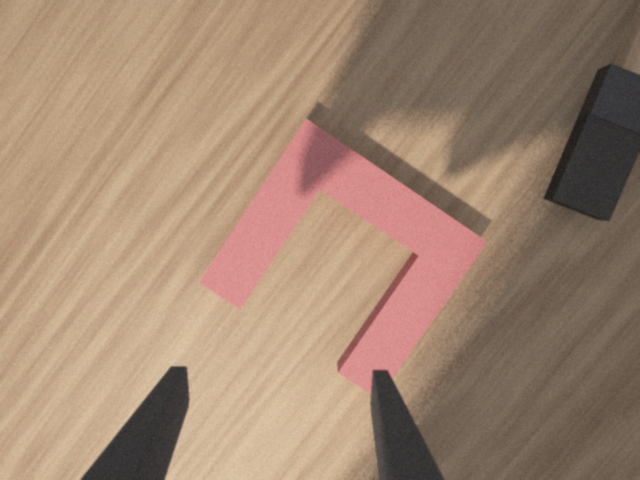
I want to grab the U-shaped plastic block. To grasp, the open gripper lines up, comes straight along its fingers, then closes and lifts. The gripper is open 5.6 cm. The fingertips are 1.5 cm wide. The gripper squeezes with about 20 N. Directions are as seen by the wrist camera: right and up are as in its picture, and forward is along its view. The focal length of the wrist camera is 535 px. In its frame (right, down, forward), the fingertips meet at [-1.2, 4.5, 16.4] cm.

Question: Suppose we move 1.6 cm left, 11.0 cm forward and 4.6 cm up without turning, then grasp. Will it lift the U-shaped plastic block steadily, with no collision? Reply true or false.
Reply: true
